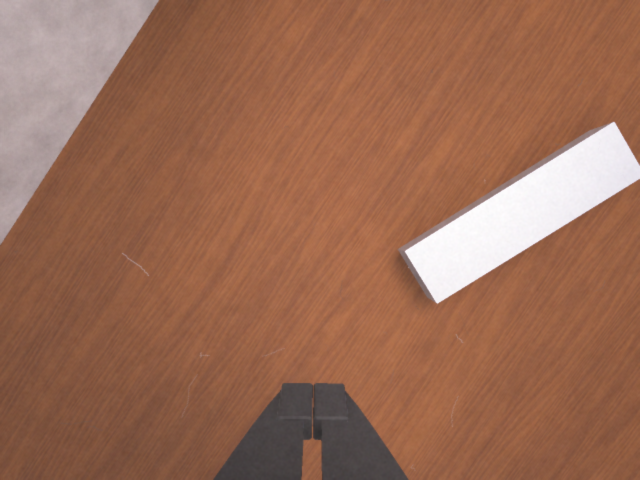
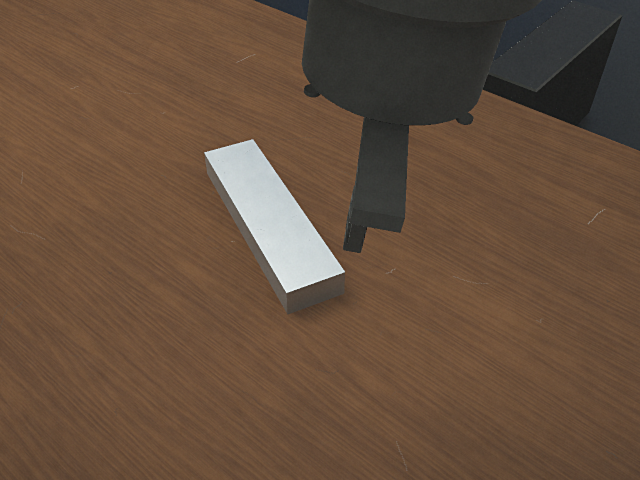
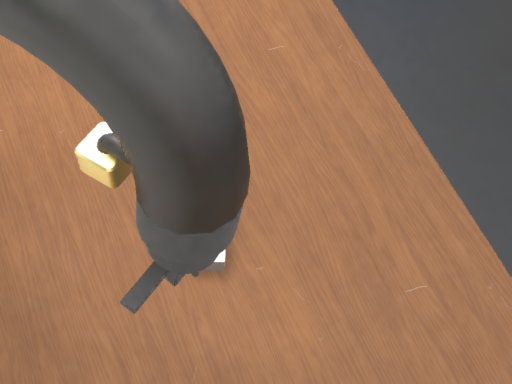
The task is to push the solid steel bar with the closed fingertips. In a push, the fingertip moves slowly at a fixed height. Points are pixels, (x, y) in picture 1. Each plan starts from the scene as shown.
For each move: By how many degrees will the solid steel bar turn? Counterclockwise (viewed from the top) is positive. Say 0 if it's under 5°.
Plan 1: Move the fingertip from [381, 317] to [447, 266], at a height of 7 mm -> 0
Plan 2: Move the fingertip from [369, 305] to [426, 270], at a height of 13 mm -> 0
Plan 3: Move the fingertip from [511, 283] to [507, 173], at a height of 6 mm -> -33
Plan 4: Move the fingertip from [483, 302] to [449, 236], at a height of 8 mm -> -22
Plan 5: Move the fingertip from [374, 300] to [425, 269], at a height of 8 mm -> 0
